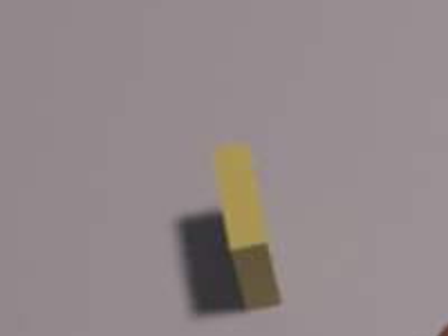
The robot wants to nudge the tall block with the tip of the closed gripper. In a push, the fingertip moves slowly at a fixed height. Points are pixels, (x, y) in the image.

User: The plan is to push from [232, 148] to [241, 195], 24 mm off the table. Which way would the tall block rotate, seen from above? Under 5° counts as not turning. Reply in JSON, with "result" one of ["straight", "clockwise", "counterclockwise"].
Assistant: {"result": "straight"}
